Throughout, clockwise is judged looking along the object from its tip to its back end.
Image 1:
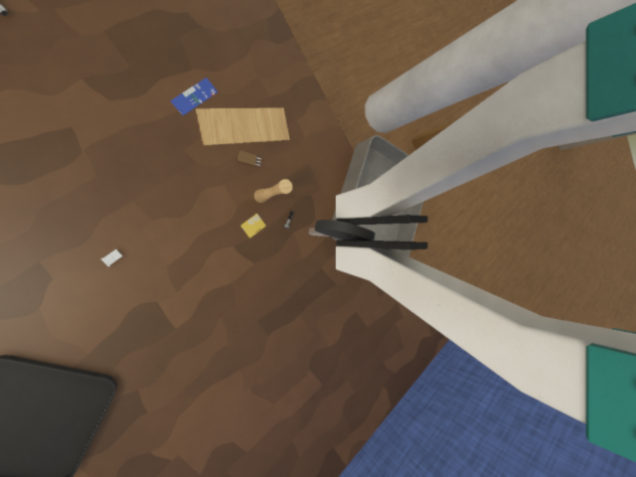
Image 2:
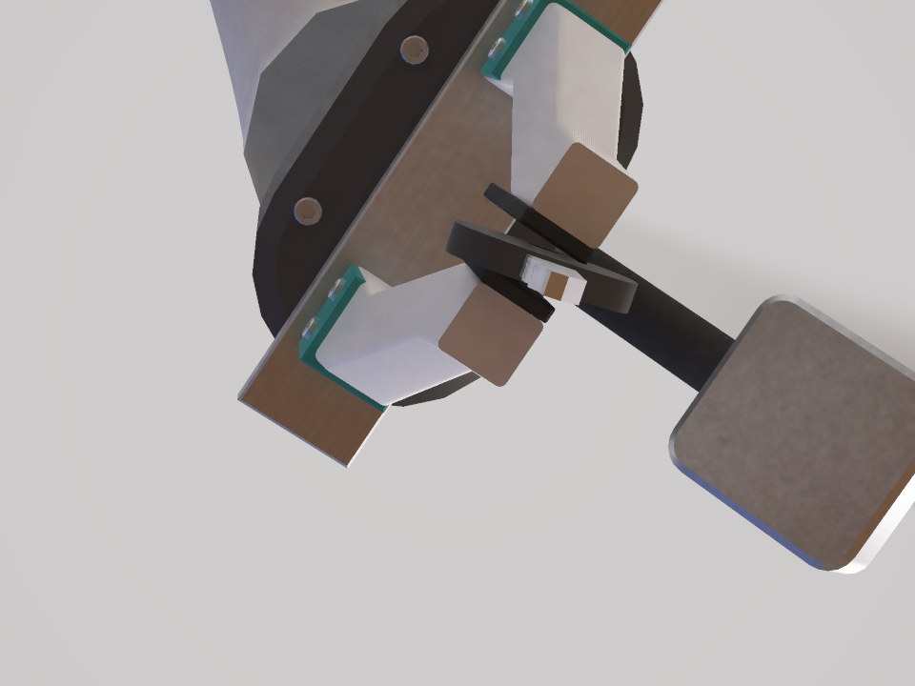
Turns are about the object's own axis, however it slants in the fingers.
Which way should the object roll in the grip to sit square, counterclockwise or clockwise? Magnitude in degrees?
clockwise, 15°

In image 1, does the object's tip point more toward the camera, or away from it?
away
